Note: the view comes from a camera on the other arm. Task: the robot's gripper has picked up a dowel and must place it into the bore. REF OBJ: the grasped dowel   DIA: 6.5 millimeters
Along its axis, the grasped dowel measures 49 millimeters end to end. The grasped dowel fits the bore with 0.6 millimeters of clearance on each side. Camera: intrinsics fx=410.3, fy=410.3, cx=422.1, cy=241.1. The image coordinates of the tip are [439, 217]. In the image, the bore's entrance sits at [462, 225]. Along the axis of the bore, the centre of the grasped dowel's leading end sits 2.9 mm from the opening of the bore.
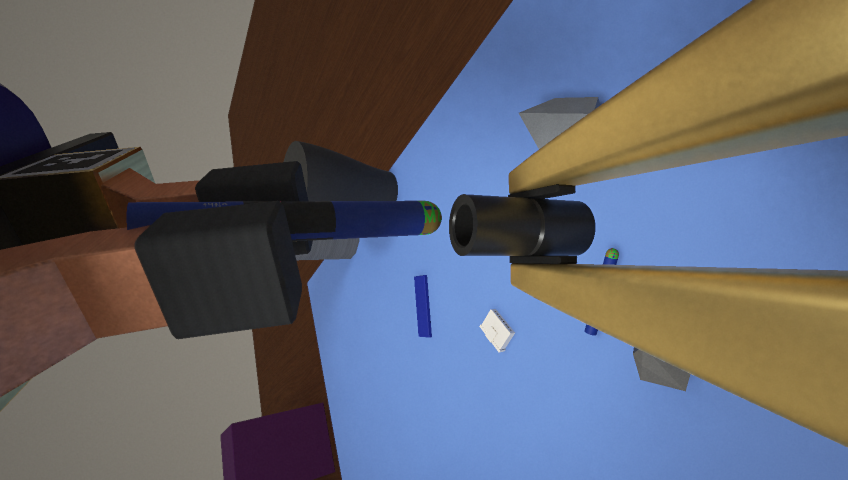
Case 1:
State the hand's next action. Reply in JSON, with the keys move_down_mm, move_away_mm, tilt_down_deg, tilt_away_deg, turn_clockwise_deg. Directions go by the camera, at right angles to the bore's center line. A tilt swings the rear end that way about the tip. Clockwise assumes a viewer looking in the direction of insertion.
{"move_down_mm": 1.3, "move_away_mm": -4.1, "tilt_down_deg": -3, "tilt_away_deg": 6, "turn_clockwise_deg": 0}
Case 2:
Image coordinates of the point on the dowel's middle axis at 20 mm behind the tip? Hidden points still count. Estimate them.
[337, 220]
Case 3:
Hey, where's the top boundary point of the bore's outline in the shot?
[462, 204]
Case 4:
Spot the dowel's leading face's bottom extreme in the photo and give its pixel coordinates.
[439, 225]
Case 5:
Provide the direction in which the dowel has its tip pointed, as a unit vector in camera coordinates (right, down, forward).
[0.89, -0.05, 0.46]
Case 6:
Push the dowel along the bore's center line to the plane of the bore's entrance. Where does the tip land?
[452, 217]
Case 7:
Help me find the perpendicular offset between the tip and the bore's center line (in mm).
4 mm
